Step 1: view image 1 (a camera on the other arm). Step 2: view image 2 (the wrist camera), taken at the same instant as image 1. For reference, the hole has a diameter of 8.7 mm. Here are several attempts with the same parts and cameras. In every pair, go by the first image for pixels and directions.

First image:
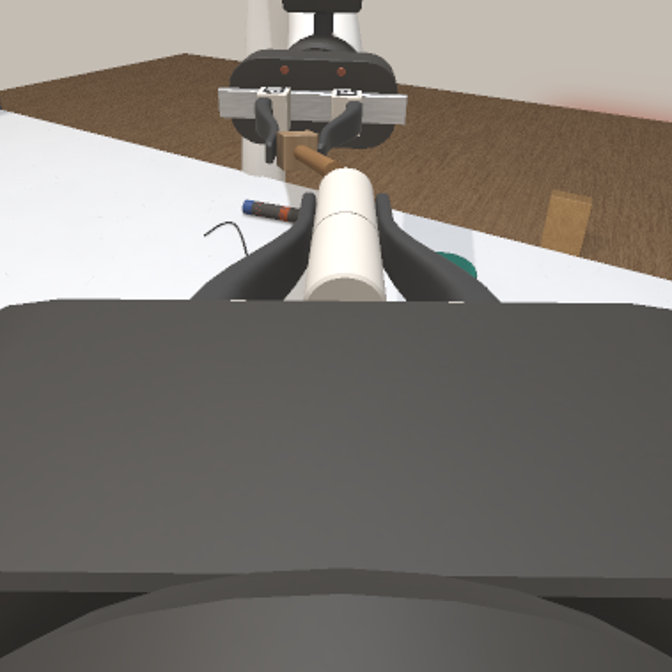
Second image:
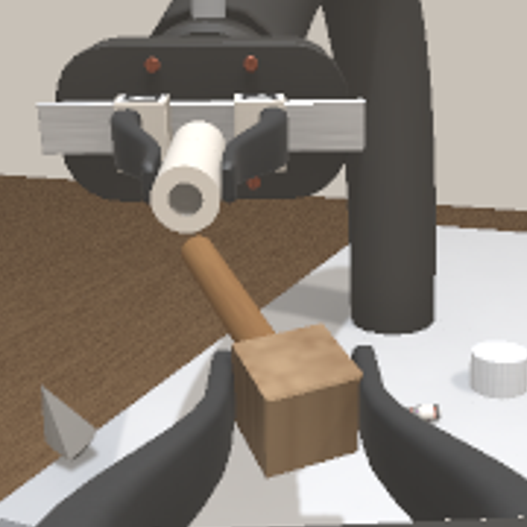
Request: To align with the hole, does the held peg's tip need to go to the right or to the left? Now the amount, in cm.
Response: Right, 0.4 cm
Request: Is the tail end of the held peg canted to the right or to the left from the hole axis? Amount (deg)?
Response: Left, 20°
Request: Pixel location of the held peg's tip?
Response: (333, 171)

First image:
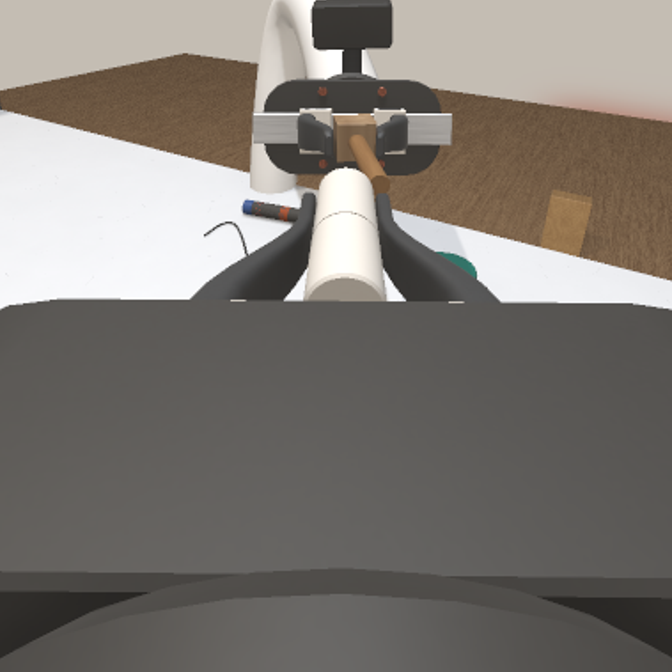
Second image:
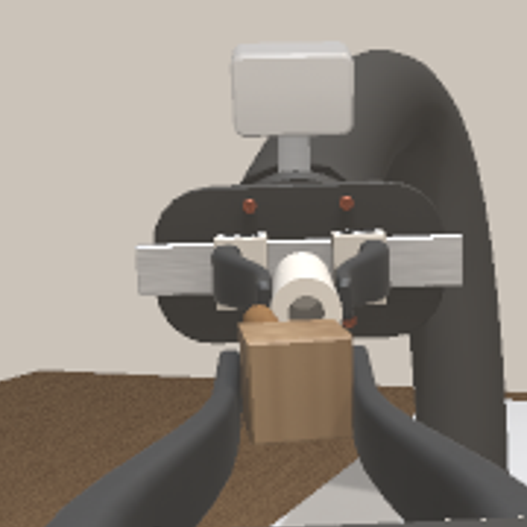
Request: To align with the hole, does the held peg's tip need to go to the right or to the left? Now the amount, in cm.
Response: Left, 1.1 cm
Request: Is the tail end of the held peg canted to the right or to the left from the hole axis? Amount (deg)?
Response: Left, 8°
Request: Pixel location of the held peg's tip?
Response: (379, 185)

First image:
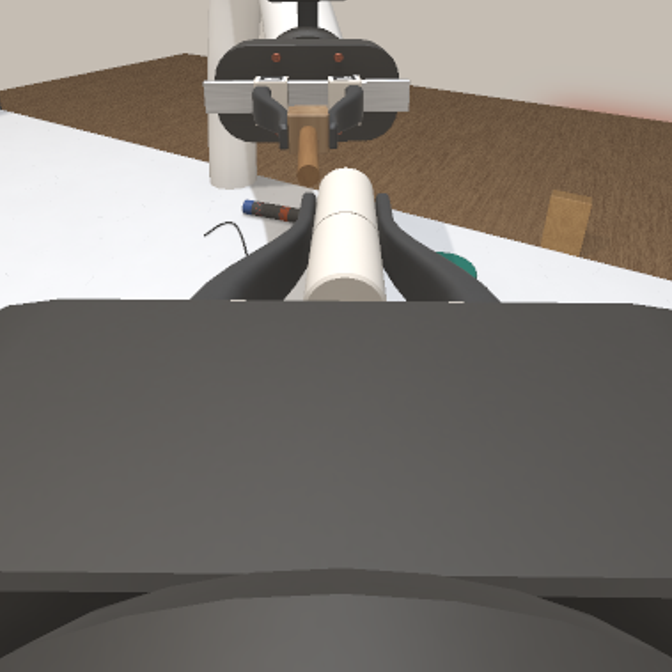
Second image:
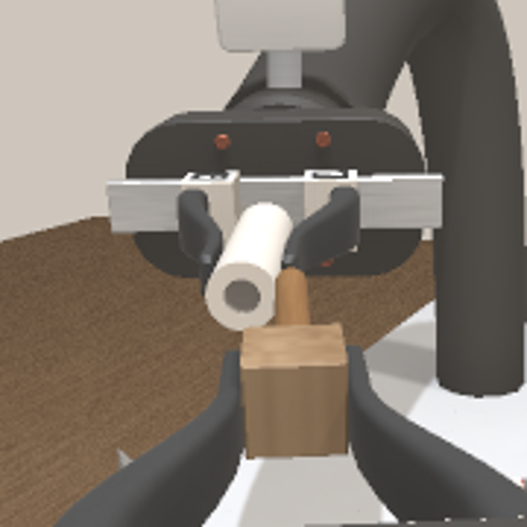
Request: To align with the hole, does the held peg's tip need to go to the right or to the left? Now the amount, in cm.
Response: Right, 1.2 cm
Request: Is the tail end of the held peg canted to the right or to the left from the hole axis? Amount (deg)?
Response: Left, 4°
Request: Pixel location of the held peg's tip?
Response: (308, 175)

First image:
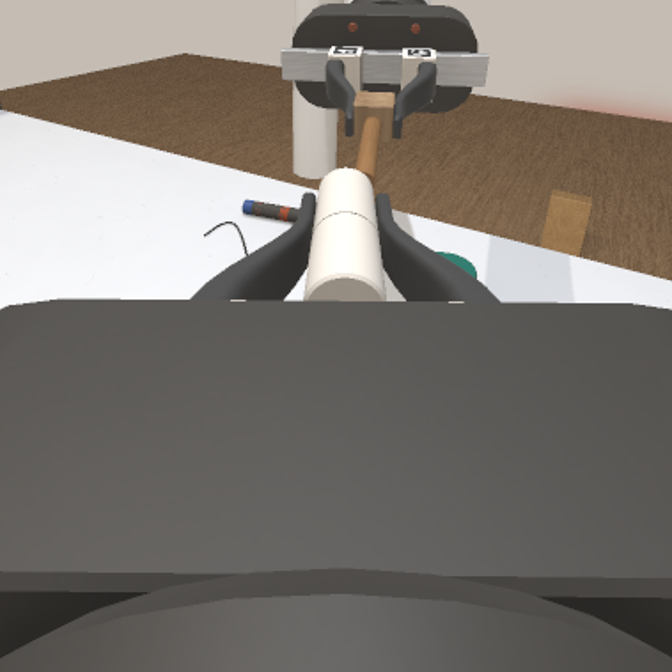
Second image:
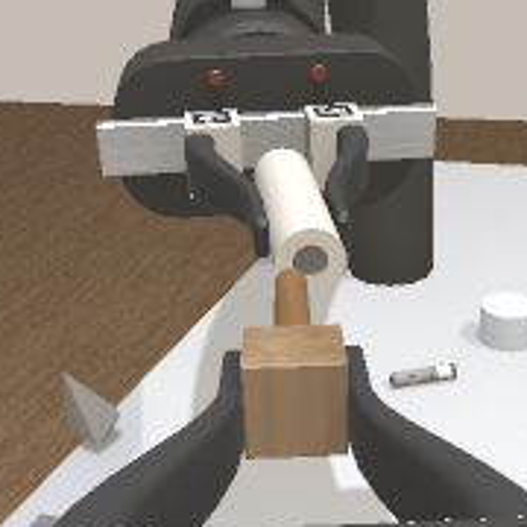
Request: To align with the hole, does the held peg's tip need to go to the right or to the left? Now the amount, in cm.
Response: Left, 0.6 cm
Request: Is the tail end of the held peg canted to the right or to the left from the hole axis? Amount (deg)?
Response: Right, 7°
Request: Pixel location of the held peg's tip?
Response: (363, 181)

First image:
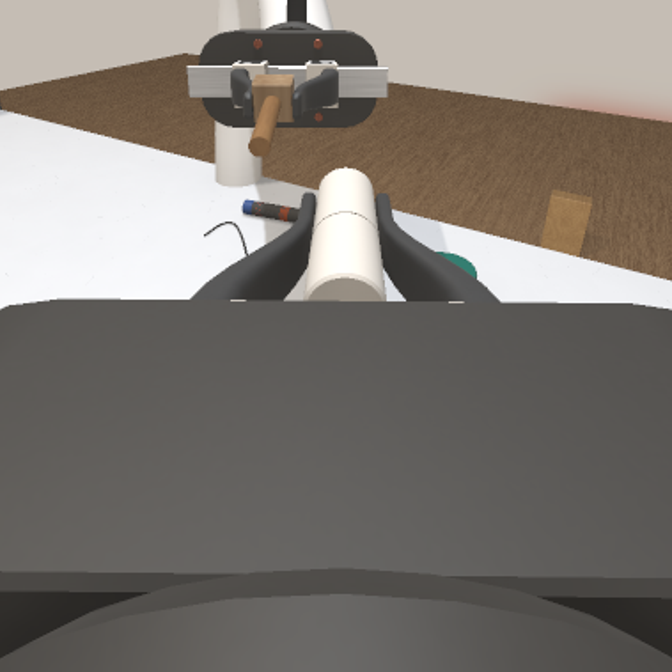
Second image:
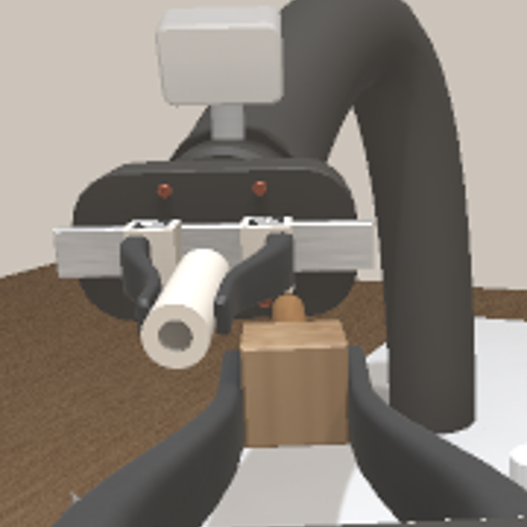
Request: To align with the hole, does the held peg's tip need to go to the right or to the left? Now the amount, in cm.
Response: Right, 3.1 cm
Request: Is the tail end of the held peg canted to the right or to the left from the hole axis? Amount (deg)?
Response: Left, 4°
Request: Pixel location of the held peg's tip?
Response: (259, 147)
